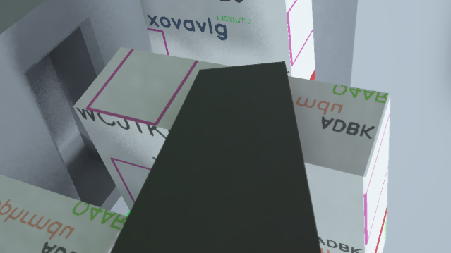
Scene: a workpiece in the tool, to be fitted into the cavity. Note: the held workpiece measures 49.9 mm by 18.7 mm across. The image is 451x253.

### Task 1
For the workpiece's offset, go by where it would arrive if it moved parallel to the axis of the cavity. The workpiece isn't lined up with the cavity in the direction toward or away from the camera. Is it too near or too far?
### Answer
Too near
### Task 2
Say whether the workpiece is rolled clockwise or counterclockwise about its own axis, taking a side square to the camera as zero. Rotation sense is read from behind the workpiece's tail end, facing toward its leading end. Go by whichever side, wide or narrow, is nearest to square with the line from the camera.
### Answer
clockwise
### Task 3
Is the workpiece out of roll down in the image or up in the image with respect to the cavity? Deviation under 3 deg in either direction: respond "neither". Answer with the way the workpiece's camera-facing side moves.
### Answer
down
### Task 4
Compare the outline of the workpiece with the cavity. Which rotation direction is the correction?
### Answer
Clockwise
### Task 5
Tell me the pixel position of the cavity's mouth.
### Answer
(91, 130)
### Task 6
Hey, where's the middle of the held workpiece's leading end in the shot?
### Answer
(131, 147)
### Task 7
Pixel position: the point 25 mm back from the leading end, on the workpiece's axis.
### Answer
(222, 171)
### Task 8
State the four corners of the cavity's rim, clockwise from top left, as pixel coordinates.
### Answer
(32, 74), (86, 27), (134, 171), (95, 222)
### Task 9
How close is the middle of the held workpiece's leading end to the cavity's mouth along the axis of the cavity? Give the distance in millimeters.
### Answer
14 mm
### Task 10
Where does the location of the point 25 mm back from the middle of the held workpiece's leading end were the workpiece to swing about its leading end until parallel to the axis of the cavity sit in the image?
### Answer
(222, 171)
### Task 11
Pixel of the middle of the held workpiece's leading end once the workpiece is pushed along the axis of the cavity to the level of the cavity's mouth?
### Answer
(86, 135)
